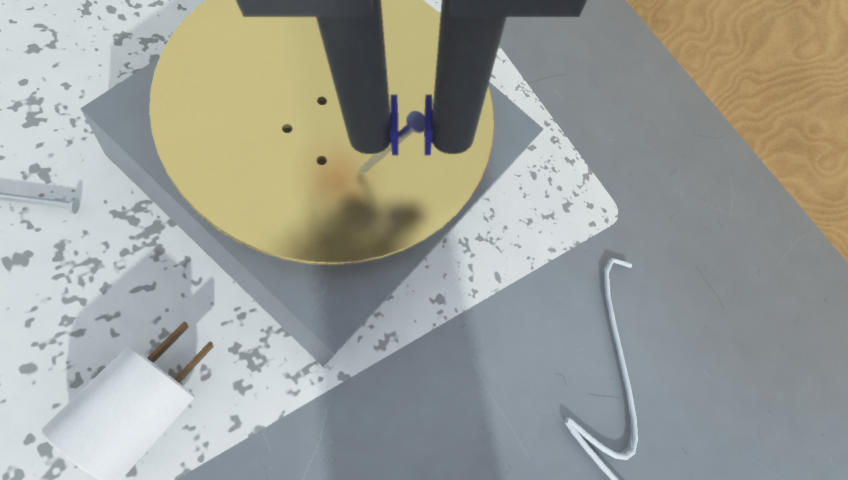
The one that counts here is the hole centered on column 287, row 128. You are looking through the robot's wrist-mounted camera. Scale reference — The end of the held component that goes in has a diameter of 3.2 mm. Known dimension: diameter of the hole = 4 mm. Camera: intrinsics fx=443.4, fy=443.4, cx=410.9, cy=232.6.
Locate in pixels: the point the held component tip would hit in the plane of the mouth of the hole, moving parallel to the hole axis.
(357, 174)

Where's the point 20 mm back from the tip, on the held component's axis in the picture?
(380, 154)

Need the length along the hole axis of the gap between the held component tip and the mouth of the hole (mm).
0.2

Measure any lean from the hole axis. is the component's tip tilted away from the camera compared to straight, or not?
yes

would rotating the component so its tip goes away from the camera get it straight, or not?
no

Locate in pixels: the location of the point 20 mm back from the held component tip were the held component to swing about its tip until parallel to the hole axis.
(361, 150)

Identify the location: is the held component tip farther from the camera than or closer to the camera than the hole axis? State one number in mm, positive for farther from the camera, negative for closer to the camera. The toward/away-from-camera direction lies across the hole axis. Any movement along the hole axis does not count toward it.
-20.0

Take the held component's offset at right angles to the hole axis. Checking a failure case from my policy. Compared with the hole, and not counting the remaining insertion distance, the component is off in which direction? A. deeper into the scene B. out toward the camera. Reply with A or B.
B

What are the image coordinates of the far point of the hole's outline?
(287, 124)

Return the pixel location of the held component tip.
(357, 174)

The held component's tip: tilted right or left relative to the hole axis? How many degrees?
19.9 deg left

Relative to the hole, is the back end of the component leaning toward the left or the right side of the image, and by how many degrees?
Toward the right side, 19.9 degrees

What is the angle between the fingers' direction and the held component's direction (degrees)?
30.0
